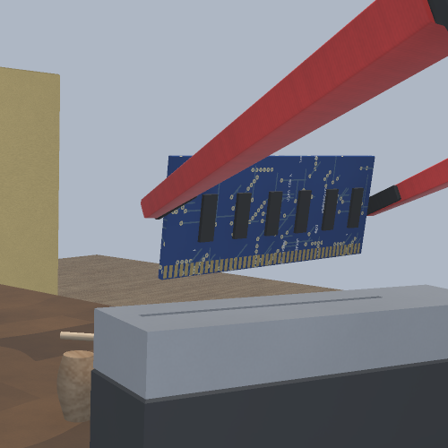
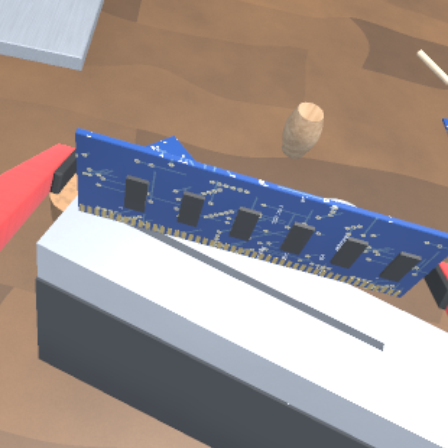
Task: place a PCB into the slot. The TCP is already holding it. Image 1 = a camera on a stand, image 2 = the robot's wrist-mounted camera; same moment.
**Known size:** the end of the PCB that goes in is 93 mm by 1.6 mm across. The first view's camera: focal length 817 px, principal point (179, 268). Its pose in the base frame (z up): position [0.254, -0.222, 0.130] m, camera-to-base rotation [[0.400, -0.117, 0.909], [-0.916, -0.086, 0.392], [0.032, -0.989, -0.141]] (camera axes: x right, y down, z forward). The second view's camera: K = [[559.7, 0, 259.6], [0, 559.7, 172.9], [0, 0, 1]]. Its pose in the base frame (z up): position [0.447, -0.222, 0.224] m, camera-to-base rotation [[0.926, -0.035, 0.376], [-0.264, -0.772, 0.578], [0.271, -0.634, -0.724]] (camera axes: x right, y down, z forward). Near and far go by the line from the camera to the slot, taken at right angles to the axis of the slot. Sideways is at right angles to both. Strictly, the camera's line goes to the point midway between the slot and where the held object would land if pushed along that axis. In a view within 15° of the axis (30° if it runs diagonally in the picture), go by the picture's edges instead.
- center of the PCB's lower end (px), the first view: (271, 264)
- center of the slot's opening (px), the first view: (271, 305)
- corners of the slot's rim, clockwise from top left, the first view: (141, 314), (375, 296), (381, 297), (145, 316)
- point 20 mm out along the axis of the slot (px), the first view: (274, 243)
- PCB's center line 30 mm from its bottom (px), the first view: (282, 170)
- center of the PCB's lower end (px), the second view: (244, 253)
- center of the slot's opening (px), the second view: (240, 276)
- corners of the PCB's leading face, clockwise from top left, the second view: (89, 208), (392, 291), (392, 296), (87, 213)
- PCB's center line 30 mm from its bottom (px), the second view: (271, 196)
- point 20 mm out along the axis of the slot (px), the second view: (257, 239)
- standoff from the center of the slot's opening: 13.4 mm
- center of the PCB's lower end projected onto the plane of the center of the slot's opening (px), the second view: (232, 277)
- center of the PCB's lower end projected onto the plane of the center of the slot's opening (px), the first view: (269, 306)
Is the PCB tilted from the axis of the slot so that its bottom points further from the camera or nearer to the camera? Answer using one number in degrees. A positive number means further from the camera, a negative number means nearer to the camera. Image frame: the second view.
6
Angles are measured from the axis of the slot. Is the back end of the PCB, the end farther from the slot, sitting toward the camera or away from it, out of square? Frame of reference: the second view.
Toward the camera
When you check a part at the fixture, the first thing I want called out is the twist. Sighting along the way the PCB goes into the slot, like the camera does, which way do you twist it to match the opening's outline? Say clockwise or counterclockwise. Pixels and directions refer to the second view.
clockwise
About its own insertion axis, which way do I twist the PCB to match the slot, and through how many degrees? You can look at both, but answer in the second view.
Clockwise, through 13 degrees.
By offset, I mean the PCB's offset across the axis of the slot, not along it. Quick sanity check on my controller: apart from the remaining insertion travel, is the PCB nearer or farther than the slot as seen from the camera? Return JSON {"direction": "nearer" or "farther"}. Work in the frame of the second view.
{"direction": "nearer"}
